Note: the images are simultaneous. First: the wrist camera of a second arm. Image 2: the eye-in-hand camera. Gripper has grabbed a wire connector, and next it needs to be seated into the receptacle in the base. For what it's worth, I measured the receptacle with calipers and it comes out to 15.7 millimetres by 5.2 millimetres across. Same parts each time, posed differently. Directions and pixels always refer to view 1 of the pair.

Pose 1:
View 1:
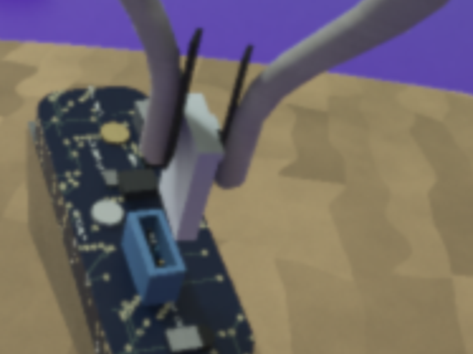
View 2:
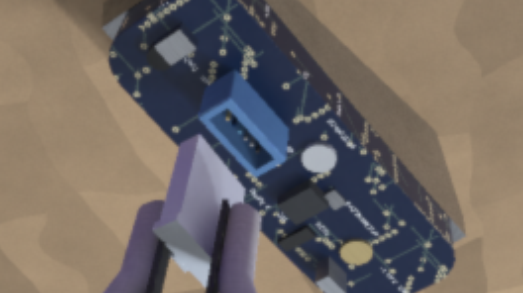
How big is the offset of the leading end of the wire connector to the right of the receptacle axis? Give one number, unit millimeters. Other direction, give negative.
2.8
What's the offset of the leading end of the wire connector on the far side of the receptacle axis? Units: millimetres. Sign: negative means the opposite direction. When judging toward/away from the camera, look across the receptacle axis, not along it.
-5.8
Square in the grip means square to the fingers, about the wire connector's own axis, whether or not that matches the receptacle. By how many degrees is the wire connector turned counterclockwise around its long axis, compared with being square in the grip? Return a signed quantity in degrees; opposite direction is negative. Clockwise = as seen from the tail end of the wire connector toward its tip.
31

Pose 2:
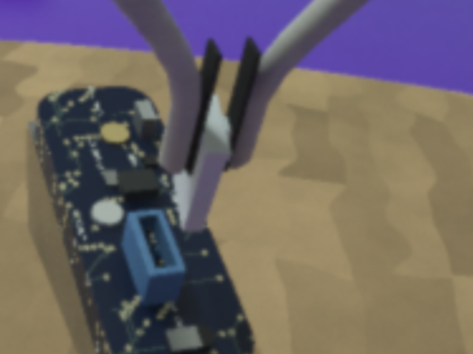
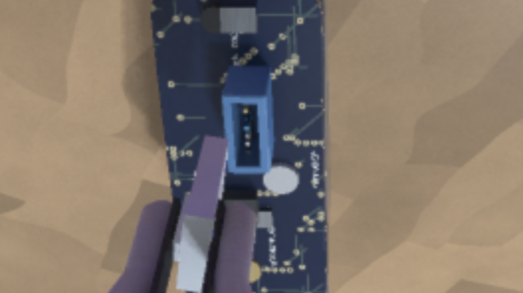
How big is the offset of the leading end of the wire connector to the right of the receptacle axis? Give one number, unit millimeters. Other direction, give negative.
4.6
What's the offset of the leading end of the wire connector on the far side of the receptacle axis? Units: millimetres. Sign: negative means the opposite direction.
2.4
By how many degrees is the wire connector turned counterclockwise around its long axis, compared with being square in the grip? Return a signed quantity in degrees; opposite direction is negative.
-10

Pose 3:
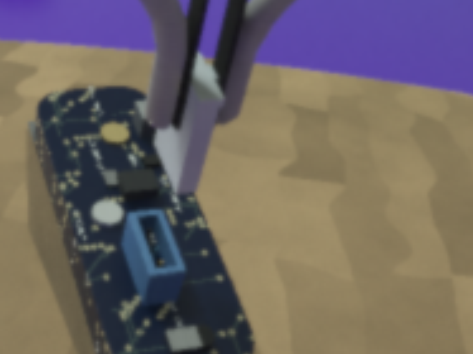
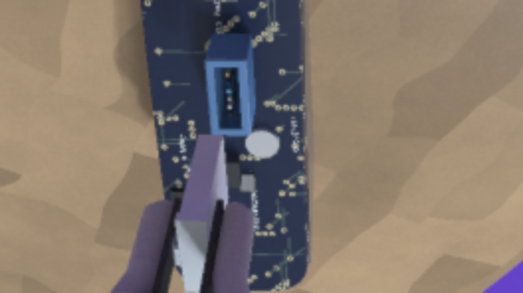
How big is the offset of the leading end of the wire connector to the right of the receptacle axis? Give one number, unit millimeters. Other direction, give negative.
0.0
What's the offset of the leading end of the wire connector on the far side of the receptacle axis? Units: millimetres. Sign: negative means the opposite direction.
0.0
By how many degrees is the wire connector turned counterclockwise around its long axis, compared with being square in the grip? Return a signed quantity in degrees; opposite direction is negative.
0
